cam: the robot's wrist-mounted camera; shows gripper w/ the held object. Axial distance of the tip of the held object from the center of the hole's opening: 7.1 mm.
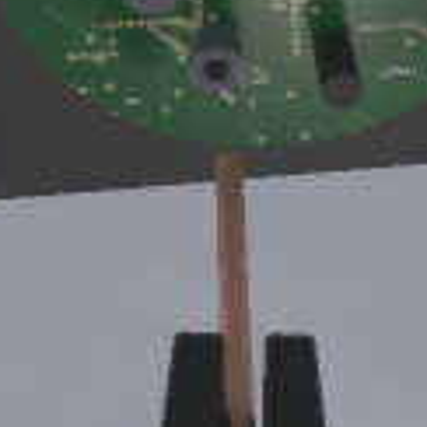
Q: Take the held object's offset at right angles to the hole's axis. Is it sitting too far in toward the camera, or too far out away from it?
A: Too far out away from it

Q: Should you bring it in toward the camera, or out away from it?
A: In toward the camera

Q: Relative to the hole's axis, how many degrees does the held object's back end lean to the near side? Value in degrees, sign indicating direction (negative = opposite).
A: -12.4

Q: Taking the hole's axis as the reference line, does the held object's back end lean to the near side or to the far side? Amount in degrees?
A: Far side, 12.4°

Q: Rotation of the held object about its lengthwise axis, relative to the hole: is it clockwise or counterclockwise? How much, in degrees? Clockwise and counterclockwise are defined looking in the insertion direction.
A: Can't tell exactly from this view: somewhere between 20.0° clockwise and 19.0° counterclockwise. I'd look again from closer, or from another side.

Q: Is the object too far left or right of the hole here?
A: right

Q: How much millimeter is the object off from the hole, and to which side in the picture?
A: 0.7 mm to the right
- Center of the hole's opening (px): (216, 70)
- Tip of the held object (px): (228, 157)
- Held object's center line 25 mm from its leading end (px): (237, 387)
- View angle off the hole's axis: 39.5°
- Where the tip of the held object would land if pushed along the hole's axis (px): (225, 114)
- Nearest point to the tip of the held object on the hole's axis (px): (219, 112)
